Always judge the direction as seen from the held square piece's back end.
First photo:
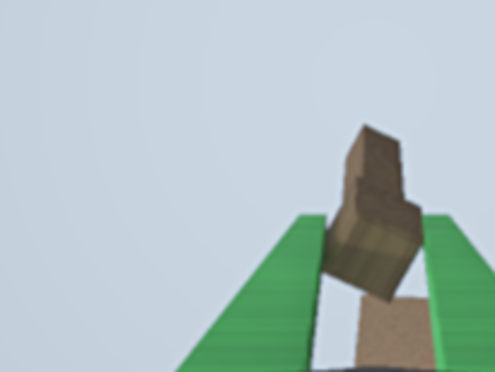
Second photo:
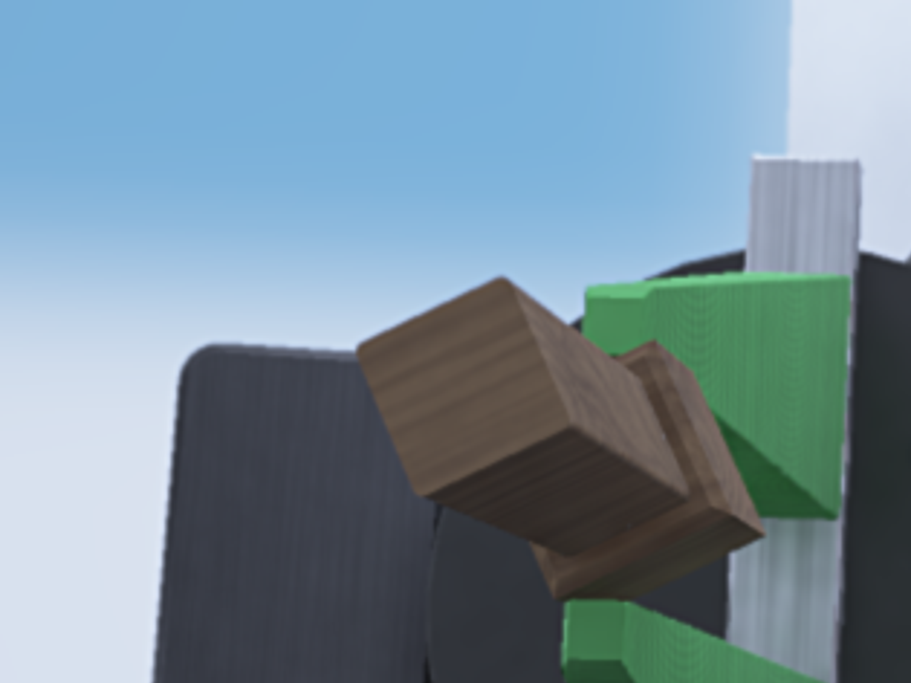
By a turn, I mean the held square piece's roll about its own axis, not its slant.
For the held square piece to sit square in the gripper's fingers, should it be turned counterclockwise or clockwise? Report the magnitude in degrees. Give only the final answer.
Counterclockwise, 27 deg
